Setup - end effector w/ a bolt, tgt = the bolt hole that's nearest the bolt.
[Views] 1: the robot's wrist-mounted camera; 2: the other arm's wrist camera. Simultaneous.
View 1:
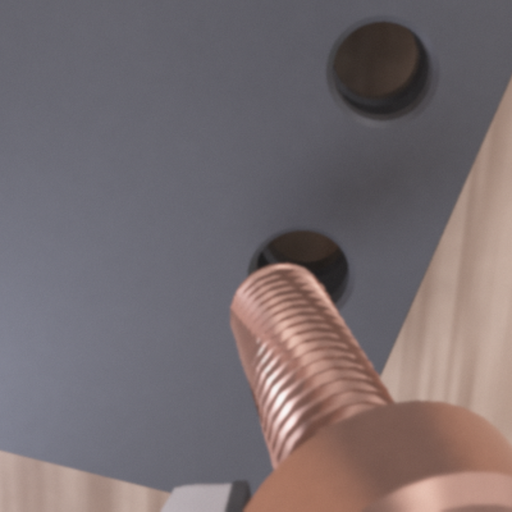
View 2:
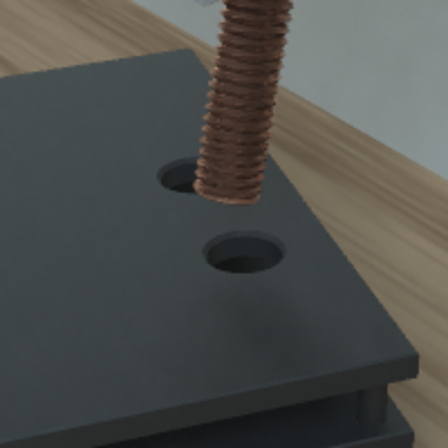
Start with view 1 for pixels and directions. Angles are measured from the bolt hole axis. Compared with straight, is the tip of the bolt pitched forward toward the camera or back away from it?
The tip is pitched back away from the camera.

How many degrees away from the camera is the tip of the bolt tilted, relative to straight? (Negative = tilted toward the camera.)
4°

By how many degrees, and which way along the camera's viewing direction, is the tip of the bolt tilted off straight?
4° away from the camera

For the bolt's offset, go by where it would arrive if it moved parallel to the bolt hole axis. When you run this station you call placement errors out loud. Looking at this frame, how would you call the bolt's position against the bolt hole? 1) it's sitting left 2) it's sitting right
1

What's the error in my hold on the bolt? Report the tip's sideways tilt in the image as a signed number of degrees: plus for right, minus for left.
-15°

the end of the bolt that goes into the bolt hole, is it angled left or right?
left

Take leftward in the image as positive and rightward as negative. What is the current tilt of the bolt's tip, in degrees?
15°

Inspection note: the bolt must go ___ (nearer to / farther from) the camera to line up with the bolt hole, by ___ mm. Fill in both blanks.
Farther from, 1.1 mm

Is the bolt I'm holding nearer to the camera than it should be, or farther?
It's nearer than it should be.
